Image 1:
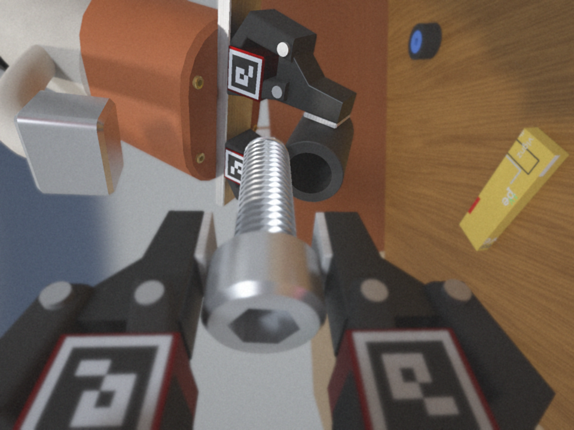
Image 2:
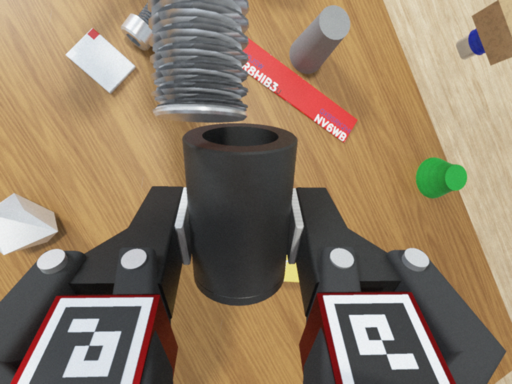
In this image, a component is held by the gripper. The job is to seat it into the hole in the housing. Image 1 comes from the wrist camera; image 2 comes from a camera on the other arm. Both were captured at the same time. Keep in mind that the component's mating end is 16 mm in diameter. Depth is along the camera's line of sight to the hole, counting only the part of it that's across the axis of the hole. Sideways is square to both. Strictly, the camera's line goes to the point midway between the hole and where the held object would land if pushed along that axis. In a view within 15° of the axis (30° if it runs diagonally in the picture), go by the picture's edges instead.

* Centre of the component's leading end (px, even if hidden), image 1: (266, 156)
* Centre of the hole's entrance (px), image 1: (308, 173)
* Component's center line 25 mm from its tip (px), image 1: (265, 200)
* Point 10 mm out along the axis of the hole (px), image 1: (302, 188)
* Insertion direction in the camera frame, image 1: [0.26, -0.60, 0.76]
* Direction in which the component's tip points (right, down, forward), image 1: [-0.04, -0.65, 0.75]
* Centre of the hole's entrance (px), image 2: (240, 135)
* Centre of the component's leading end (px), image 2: (201, 118)
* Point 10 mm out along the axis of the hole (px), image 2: (240, 88)
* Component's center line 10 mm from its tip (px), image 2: (200, 55)
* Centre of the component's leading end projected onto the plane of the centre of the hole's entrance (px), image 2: (203, 156)
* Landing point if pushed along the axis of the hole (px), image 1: (271, 147)
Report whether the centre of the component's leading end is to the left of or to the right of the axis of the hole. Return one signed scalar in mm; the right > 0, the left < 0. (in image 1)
-16.4
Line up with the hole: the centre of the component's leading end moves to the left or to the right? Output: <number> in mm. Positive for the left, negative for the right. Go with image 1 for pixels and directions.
-16.4
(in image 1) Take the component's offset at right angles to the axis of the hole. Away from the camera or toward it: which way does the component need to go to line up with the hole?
away
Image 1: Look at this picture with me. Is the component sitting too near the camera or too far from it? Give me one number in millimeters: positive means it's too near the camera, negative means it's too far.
+2.5 mm
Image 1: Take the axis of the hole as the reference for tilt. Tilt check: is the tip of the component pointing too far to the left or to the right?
left
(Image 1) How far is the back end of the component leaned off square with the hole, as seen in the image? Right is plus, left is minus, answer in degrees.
17°
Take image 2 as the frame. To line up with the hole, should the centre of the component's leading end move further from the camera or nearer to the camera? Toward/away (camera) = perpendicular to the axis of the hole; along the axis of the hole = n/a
Further
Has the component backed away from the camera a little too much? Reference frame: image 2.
No
